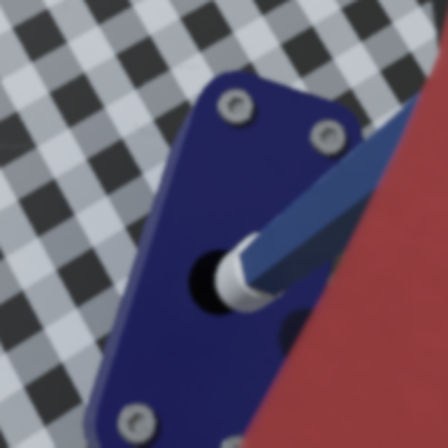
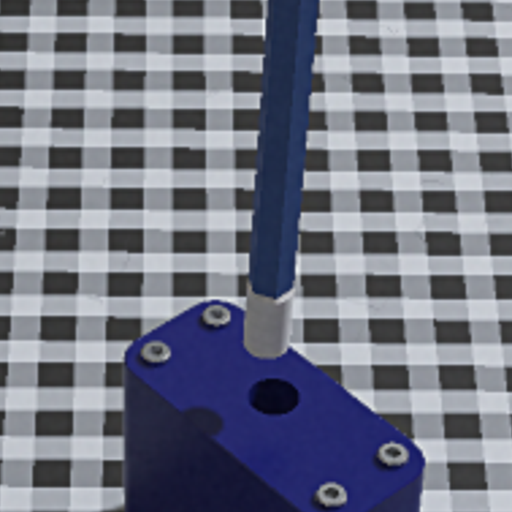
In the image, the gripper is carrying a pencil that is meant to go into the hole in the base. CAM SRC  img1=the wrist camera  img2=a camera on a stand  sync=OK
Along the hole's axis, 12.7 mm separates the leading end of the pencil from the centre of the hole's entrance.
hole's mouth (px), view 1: [219, 282]
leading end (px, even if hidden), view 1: [244, 281]
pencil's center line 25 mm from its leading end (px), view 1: [285, 250]
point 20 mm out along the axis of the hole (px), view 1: [238, 268]
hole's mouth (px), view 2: [273, 396]
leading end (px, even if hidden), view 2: [266, 345]
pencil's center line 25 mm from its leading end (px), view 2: [274, 237]
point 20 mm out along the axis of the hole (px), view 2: [278, 308]
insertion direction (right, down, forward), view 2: [-0.02, 0.72, 0.69]
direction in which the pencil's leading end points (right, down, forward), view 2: [-0.04, 0.67, 0.74]
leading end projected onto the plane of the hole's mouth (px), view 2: [263, 400]
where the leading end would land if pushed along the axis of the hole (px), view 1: [232, 289]

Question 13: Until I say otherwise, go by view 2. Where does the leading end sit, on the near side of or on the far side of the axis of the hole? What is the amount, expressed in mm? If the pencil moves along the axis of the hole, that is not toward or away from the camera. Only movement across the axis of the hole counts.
1 mm to the near side

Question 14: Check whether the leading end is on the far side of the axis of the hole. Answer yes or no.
no

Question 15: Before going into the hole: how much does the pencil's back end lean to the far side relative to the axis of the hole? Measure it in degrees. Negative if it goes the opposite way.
-4

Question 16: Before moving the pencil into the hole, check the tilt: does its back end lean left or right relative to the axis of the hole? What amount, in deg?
1° right

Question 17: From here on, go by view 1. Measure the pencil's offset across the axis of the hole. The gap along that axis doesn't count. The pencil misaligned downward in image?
Yes

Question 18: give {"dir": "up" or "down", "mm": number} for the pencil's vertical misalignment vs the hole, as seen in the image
{"dir": "down", "mm": 1}

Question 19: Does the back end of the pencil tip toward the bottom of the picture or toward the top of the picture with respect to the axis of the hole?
up

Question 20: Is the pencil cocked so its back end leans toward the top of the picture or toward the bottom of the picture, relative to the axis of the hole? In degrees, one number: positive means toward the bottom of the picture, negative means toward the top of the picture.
-3
